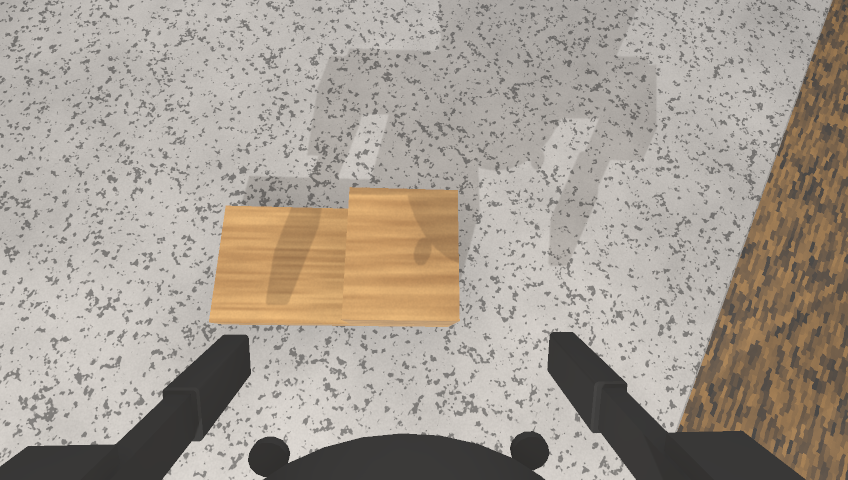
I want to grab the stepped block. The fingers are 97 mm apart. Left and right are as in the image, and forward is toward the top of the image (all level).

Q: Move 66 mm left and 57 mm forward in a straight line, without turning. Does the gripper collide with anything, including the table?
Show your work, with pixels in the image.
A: Path of the gripper's tip: [402, 353] to [219, 187]
Height above the table: 33 mm to 33 mm
After 40 mm, a finger hits the stepped block at [457, 259].
Answer: Yes
